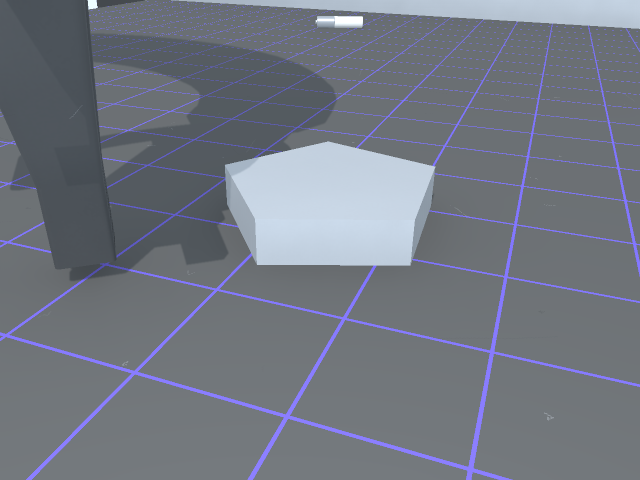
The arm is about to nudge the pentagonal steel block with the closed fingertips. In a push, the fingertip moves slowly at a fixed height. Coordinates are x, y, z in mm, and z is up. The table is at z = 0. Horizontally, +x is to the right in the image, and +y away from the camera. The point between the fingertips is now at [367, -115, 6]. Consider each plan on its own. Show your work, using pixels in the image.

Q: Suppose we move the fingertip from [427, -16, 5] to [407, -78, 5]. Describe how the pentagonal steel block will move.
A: Center of mass: [331, 199]
Path: [313, 140] to [249, 198]
Looking along the push, its line passes 27 mm right of the center of mass.
Pushing on the right turns it counterclockwise.
Answer: It slides, and turns counterclockwise by about 25° (seen from above).

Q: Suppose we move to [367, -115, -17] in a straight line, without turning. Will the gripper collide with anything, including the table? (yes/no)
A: Path of the gripper's tip: [86, 250] to [99, 320]
Height above the table: 6 mm to -17 mm
After 7 mm, a finger hits the table at [62, 278].
Answer: yes

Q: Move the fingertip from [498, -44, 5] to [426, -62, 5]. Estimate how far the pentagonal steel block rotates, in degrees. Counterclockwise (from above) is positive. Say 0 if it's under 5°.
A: Center of mass: [331, 199]
Path: [498, 168] to [307, 183]
Looking along the push, its line passes 20 mm right of the center of mass.
Pushing on the right turns it counterclockwise.
Answer: 26
